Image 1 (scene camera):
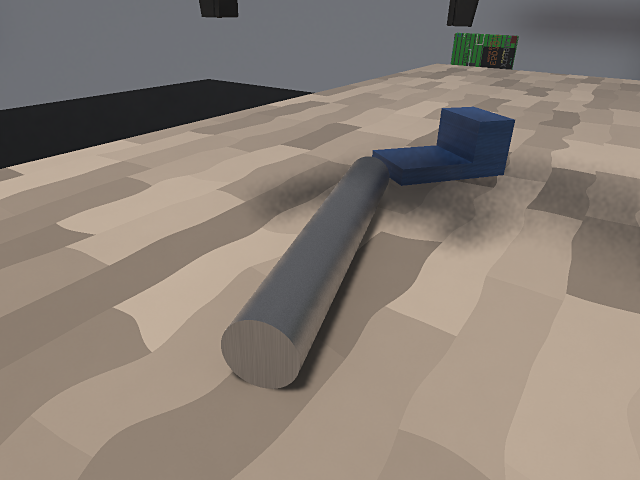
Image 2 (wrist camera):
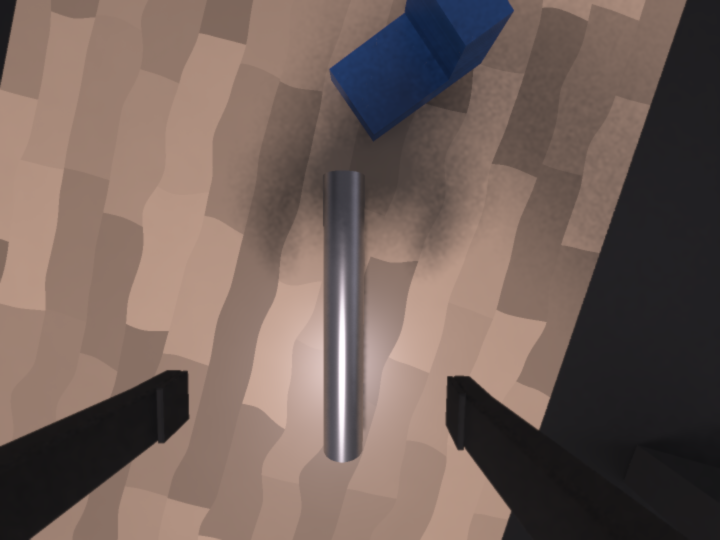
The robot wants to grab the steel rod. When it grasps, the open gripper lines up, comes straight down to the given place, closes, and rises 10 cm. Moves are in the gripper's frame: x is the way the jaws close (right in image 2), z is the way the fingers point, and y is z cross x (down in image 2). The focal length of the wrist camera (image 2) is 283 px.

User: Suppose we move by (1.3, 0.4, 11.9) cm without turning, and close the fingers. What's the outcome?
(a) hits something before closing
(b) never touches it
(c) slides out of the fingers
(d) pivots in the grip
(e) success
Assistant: e

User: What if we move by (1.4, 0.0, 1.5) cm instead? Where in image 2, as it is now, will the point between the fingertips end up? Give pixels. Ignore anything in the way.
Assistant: (354, 381)

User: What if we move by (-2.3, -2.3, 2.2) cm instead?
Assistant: (276, 324)

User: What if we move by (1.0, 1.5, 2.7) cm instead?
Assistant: (346, 399)

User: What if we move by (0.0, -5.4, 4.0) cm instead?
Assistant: (330, 258)

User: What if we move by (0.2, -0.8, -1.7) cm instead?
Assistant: (315, 401)

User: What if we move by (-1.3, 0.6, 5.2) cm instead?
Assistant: (309, 361)

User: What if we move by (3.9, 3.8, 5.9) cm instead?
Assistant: (395, 410)

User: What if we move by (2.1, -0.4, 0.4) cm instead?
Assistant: (369, 383)
